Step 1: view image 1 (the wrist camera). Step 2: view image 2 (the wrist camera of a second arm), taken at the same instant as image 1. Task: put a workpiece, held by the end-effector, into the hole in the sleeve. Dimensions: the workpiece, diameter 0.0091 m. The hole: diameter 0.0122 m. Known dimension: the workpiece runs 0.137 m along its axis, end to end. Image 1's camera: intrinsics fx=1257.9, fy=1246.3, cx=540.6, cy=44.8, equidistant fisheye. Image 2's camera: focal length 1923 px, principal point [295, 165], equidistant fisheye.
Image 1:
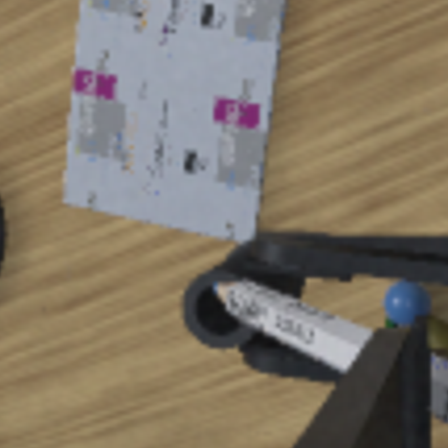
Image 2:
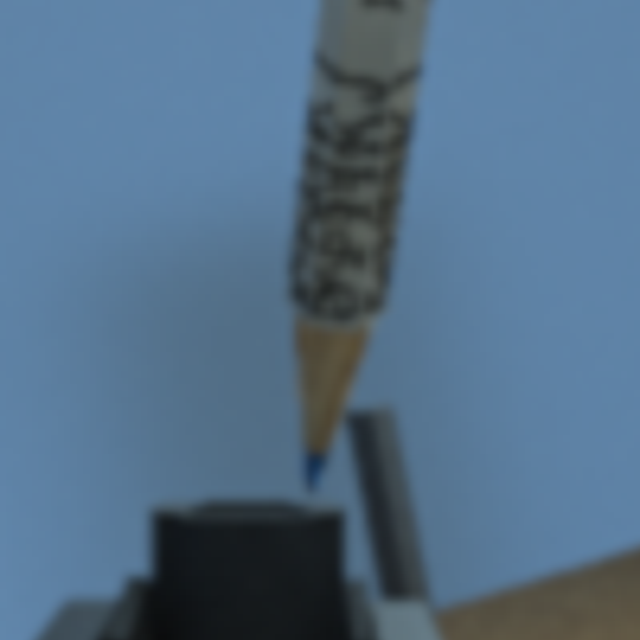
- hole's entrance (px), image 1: [219, 310]
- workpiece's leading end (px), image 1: [215, 286]
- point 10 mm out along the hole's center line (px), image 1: [206, 319]
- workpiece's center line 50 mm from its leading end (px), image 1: [291, 322]
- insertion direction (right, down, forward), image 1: [0.04, 0.00, 1.00]
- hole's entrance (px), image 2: [247, 507]
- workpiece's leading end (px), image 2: [311, 489]
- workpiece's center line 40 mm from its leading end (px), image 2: [360, 117]
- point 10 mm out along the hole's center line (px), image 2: [247, 403]
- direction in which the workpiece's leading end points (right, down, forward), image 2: [-0.10, 0.88, 0.47]
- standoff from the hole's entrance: 1.7 mm
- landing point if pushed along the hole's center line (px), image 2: [311, 507]
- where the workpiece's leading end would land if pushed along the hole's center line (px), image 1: [217, 284]
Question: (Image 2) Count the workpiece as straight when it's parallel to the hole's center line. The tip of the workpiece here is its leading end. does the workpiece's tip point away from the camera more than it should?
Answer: yes
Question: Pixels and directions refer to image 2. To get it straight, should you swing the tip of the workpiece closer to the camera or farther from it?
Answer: closer
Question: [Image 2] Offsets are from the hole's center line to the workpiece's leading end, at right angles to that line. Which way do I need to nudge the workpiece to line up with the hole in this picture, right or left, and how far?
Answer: Left, 6.0 mm
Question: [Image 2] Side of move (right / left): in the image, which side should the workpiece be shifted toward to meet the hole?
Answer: Left
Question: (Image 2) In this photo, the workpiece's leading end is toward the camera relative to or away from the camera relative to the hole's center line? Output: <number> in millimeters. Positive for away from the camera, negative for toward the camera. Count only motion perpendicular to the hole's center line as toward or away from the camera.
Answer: 0.9
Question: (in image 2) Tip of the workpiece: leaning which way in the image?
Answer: Left
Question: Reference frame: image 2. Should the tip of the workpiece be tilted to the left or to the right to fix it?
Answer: The tip should be tilted to the right.
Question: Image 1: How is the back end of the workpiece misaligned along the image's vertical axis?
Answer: Tilted up
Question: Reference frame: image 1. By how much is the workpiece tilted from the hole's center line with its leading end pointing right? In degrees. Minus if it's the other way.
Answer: -34
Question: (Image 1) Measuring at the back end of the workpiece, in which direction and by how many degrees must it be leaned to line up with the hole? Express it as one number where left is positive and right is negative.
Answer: +34°
